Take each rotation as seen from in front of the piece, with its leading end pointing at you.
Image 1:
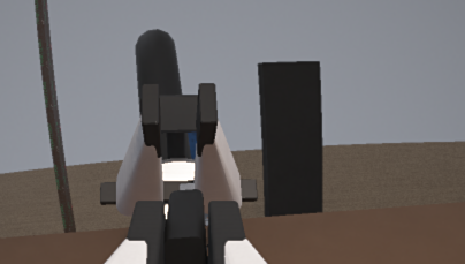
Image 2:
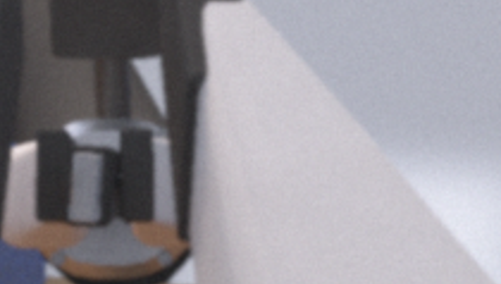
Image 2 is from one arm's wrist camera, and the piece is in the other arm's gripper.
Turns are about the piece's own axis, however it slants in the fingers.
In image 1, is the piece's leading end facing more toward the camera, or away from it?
away
